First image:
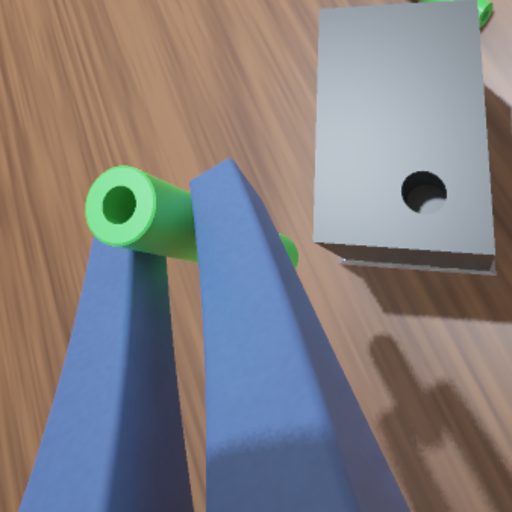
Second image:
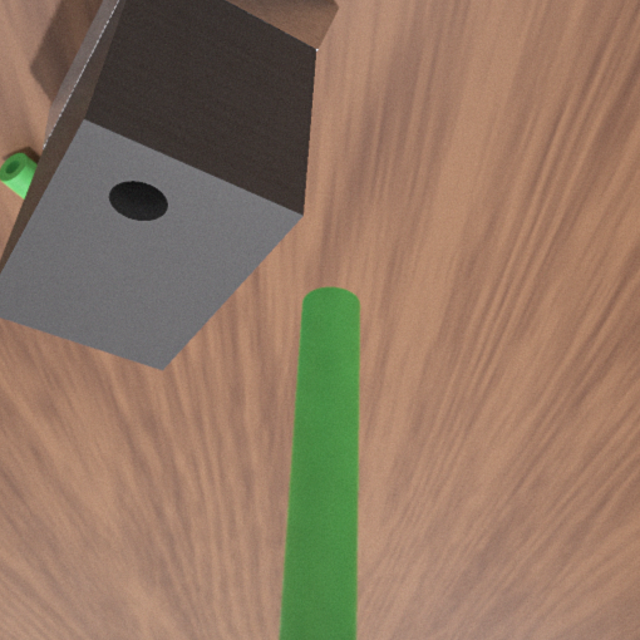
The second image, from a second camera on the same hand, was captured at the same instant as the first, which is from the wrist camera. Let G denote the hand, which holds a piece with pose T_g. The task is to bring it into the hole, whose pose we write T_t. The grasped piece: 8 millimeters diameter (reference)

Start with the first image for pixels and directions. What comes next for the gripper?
Shift the piece 26.8 mm to the right and 13.1 mm toward the top of the picture. Then slide it straight in.
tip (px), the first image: (277, 256)
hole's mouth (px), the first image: (423, 192)
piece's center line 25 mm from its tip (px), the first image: (238, 243)
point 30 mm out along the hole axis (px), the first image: (413, 160)
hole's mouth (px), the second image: (138, 201)
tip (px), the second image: (331, 304)
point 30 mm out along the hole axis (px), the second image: (93, 373)
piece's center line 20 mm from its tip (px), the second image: (325, 438)
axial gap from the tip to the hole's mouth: 18.6 mm
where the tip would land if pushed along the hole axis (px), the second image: (335, 205)
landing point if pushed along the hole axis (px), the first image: (298, 264)

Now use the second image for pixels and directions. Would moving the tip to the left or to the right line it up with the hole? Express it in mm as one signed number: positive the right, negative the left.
-29.3

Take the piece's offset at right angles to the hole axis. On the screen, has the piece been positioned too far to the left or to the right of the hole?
It has been positioned too far to the right.
